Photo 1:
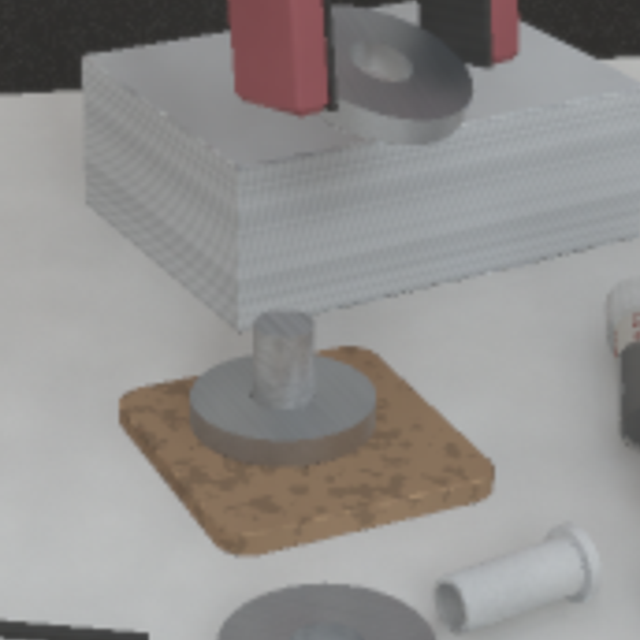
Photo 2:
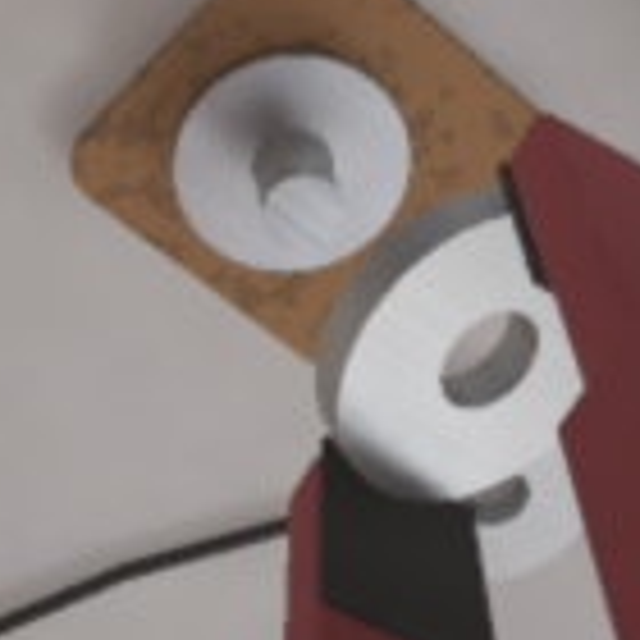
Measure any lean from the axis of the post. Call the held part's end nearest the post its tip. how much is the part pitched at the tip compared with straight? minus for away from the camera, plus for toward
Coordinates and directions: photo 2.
+10°
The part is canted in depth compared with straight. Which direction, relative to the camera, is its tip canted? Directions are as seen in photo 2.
Toward the camera
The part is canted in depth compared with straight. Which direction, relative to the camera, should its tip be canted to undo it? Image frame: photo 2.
Away from the camera
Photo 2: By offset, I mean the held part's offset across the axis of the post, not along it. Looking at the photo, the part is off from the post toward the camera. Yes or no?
Yes
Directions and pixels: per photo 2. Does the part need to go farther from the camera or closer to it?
Farther from the camera, by 6 mm.
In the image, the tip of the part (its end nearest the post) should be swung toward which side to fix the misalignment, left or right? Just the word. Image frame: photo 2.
right
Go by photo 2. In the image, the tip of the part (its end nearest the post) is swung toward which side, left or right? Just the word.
left
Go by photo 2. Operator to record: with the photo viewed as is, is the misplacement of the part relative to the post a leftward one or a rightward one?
Rightward
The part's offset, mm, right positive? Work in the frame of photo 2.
14 mm
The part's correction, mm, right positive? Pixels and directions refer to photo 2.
-14 mm
